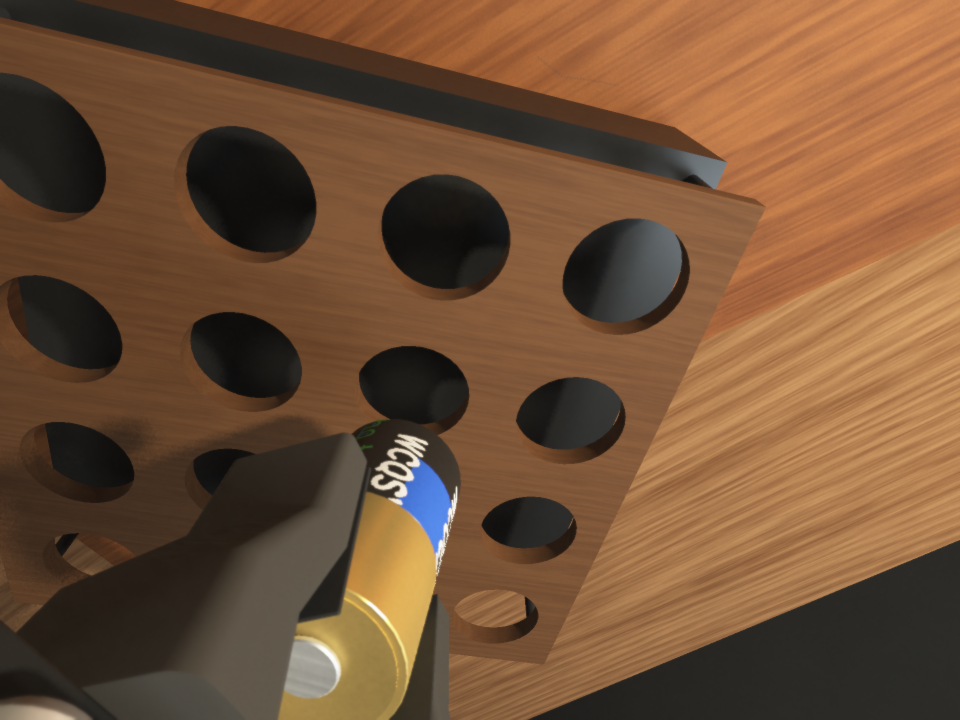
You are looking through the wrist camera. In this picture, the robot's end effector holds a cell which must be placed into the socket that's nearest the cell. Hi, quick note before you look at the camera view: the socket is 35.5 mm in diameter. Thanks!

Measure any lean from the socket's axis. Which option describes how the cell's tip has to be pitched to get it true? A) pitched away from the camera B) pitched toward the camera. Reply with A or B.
B
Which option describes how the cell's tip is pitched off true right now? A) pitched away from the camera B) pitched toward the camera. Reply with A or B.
A
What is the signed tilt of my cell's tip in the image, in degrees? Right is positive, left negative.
9°
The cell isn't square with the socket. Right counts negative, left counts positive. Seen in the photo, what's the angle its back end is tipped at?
9°
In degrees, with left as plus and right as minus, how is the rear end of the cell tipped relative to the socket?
+9°
